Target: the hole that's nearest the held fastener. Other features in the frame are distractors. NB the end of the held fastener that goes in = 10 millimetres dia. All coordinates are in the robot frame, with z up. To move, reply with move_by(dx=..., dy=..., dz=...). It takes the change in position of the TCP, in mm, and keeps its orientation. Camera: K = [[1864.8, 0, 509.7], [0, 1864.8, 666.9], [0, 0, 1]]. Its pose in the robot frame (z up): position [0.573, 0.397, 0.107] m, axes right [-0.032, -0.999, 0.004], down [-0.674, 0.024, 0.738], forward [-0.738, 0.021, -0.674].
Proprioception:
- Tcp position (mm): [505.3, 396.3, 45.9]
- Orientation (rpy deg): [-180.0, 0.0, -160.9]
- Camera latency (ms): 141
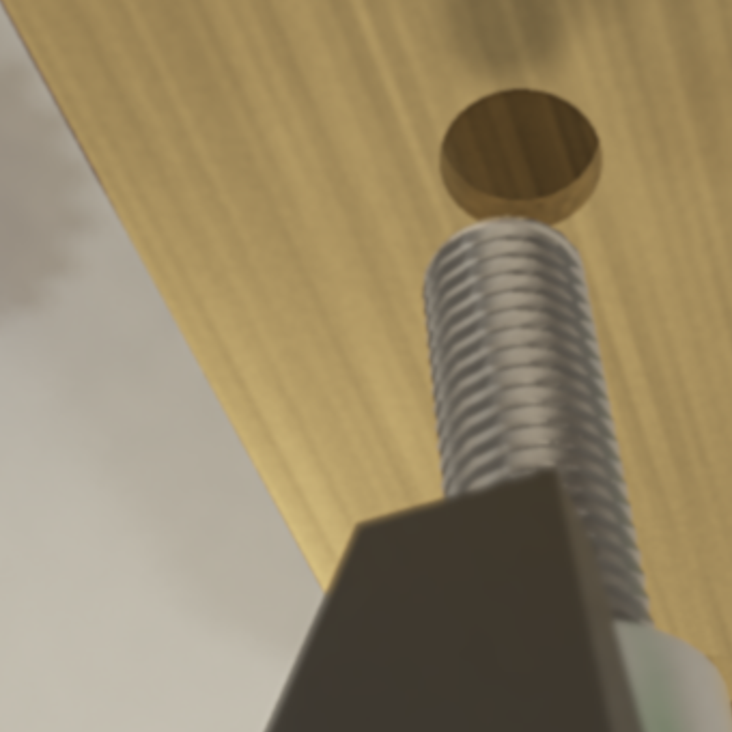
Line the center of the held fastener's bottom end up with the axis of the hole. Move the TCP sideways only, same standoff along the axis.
move_by(dx=-1.5, dy=-1.1, dz=0.0)
